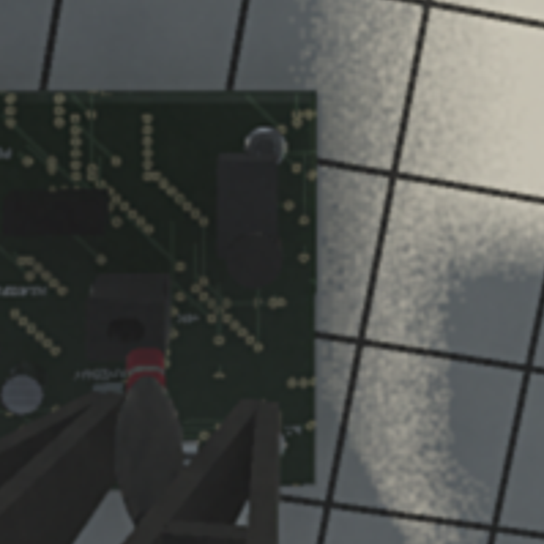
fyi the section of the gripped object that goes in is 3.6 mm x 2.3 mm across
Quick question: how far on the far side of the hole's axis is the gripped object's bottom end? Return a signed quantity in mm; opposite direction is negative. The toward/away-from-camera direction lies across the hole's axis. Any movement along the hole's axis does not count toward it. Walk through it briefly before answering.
Tip at (145, 359), hole at (125, 330)
Gap along the axis ≈ 2.5 mm
Pushed straight in, it lands at (146, 351)
Its miss has a component of 15.5 px farther from the camera
Scale that way ≈ 9.56 px/mm
Offset = 15.5 / 9.56 = 1.6 mm
Answer: +1.6
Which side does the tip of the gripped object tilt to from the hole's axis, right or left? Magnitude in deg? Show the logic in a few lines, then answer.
Tip at (145, 359)
30 mm back along its center line: (150, 473)
If it were straight, that would be at (118, 473)
The difference has a component of 30.5 px right
At about 12.23 px/mm, that's 30.5 / 12.23 = 2.5 mm
Its rear end leans asin(2.5 / 30) = 5° that way, so its tip points left
Answer: 5° left
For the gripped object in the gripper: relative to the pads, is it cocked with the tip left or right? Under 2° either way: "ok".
left
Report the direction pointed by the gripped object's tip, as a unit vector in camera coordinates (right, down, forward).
[-0.20, -0.16, 0.97]
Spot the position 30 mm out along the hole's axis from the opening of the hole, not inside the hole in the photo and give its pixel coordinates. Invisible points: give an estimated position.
(95, 437)
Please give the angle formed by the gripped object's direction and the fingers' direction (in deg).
19
